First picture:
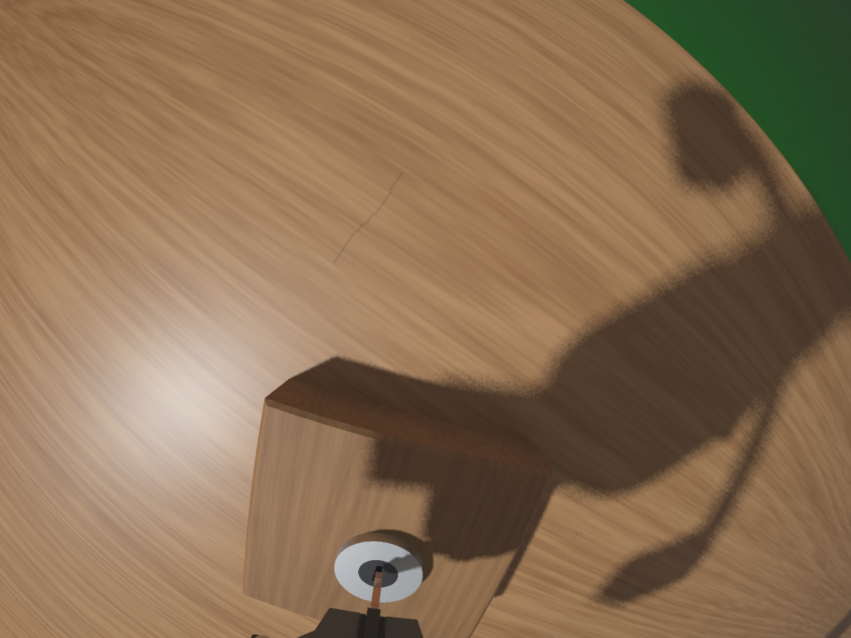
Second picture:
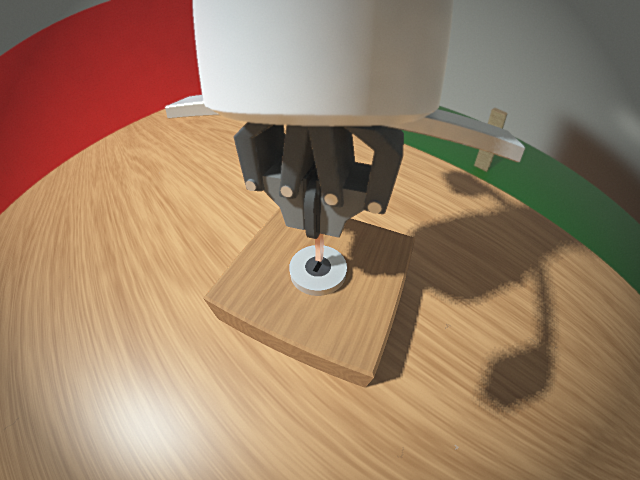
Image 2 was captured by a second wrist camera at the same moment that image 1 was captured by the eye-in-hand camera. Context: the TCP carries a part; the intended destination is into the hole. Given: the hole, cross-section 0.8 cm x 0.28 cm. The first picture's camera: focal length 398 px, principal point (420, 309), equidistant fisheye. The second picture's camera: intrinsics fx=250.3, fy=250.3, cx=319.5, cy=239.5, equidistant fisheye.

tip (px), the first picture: (379, 574)
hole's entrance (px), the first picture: (378, 574)
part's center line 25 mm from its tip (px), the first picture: (371, 628)
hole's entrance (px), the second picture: (318, 266)
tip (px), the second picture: (320, 259)
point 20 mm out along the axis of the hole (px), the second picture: (317, 239)
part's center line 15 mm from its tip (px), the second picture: (320, 239)
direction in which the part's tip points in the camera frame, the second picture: [0.01, 0.70, 0.72]
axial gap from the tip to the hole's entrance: 3.0 mm
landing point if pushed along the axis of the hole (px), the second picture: (320, 262)
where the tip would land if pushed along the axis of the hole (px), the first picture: (379, 569)
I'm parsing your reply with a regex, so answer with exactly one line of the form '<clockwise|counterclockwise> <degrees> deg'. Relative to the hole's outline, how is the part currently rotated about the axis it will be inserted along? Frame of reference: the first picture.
counterclockwise 7 deg
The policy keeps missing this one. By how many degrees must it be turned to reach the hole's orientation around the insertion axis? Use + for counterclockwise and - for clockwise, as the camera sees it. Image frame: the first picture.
-7°
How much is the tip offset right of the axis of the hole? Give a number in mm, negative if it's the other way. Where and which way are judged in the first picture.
0.4
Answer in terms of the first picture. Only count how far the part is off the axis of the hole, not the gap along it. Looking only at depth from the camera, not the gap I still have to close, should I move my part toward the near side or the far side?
Toward the far side.
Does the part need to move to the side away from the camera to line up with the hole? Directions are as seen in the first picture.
Yes
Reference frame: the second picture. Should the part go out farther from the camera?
No
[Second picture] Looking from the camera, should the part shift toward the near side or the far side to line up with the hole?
Near side
